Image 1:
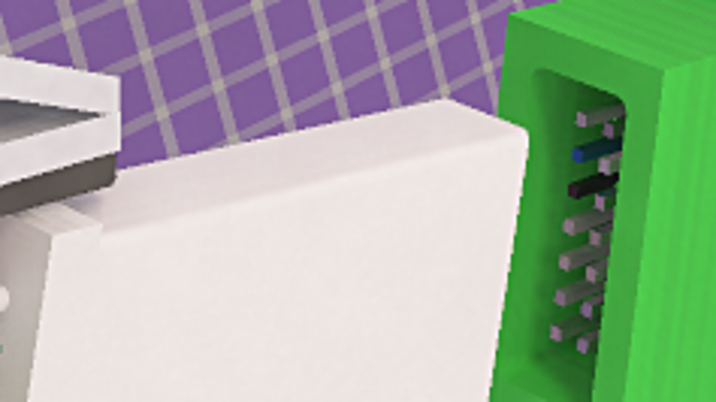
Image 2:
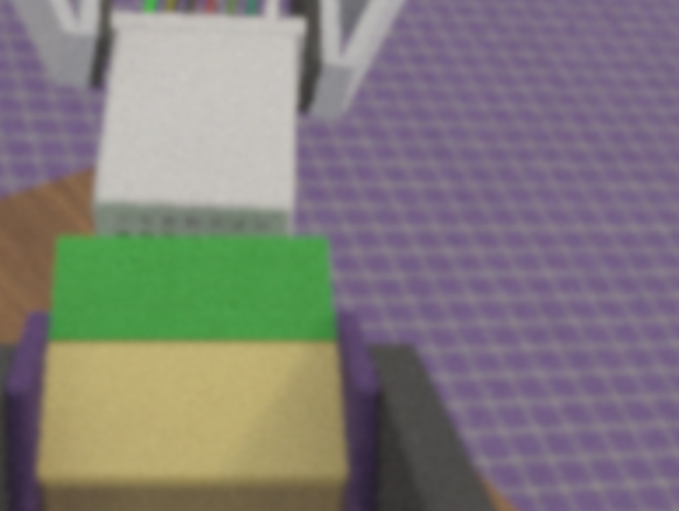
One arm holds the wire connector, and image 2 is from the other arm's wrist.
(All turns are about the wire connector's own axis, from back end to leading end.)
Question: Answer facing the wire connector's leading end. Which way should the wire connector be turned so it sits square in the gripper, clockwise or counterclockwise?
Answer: clockwise
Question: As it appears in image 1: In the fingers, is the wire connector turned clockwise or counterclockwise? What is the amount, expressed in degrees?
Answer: clockwise, 9°
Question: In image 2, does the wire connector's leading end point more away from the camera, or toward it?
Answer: toward
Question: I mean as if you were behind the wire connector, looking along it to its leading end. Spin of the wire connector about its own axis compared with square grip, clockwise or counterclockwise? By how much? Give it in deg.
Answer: clockwise, 9°
